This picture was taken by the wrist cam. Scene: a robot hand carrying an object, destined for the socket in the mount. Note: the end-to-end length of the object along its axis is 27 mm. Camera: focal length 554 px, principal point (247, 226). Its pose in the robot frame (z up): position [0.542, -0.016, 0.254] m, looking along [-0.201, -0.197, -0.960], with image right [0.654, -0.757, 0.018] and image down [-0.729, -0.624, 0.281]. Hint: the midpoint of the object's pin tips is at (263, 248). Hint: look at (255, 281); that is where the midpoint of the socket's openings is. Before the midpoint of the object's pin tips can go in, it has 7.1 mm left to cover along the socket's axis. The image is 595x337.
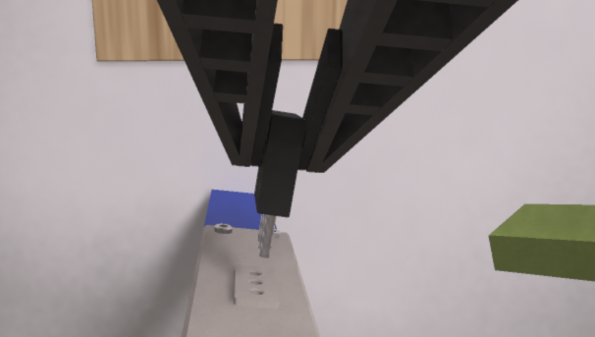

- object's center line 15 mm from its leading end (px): (275, 175)
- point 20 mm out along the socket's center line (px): (267, 186)
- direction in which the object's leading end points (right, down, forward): [-0.15, 0.95, 0.26]
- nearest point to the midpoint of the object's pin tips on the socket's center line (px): (259, 249)
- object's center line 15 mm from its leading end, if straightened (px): (271, 175)
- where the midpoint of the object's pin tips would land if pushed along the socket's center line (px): (259, 280)
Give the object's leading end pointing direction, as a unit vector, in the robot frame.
[-0.85, -0.53, 0.02]
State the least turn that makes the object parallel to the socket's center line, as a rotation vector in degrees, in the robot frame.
[1, -1, 3]
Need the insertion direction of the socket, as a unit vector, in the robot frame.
[-0.82, -0.57, 0.00]
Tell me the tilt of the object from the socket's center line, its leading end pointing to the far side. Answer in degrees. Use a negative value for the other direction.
-1
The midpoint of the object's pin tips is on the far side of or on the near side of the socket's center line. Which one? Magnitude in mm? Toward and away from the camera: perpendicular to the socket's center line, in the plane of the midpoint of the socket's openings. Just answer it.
0.7 mm to the far side
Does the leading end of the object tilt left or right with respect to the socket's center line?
left
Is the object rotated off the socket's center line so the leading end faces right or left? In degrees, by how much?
3 degrees left
